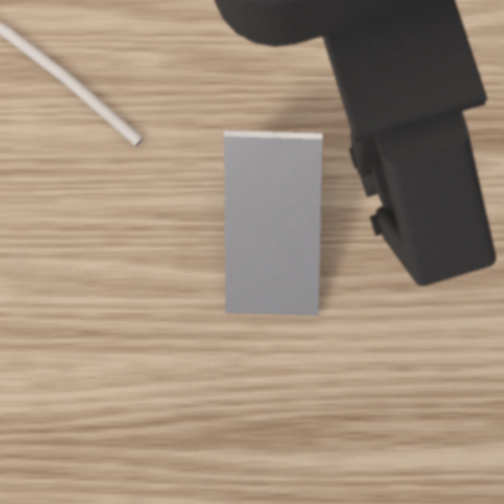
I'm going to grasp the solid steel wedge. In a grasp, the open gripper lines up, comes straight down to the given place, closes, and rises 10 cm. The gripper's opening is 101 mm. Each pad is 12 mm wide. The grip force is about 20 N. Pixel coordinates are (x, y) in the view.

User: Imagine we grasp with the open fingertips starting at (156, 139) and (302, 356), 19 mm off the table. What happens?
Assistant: It slips out of the fingers as they lift.
